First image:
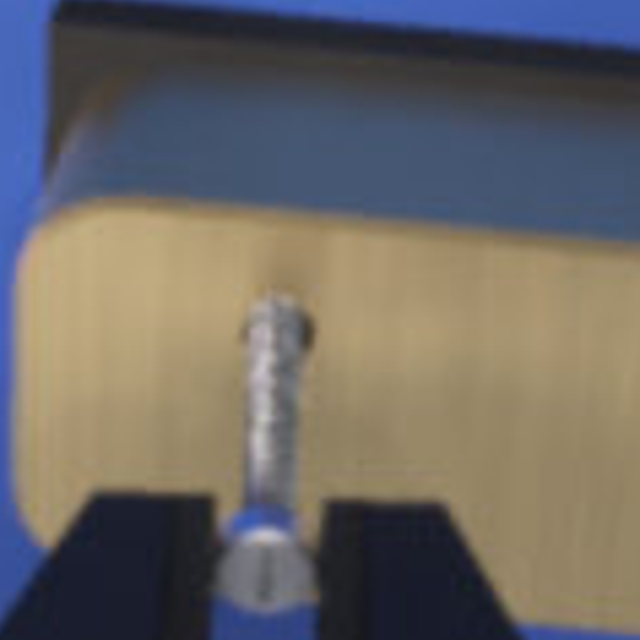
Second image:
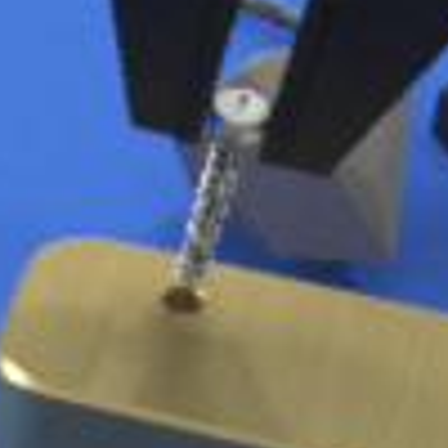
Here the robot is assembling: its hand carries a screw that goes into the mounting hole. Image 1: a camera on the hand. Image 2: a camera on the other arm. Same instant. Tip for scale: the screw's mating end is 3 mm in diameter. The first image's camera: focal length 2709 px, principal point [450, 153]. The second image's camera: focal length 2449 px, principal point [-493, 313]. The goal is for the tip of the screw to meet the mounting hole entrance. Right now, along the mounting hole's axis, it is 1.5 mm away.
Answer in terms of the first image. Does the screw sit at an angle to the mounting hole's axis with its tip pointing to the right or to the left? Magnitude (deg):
6 deg left

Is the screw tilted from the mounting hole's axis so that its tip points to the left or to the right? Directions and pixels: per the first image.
Left

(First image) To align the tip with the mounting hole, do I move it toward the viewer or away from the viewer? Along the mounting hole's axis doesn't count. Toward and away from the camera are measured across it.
Away

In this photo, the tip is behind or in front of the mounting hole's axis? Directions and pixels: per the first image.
In front

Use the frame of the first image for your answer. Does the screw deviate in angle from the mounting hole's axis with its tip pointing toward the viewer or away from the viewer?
Toward

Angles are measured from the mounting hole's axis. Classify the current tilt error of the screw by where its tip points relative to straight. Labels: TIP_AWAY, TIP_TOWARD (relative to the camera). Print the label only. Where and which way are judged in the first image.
TIP_TOWARD
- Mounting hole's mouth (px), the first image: [279, 336]
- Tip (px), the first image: [277, 315]
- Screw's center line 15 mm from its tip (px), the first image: [270, 482]
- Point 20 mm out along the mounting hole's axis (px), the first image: [241, 523]
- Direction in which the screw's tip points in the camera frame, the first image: [-0.03, -0.56, 0.83]
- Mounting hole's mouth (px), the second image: [184, 299]
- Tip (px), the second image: [189, 274]
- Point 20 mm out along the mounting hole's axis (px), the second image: [217, 132]
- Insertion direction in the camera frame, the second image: [0.01, 0.80, 0.60]
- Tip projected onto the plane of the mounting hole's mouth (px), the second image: [187, 286]
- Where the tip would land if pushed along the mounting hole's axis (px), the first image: [280, 303]
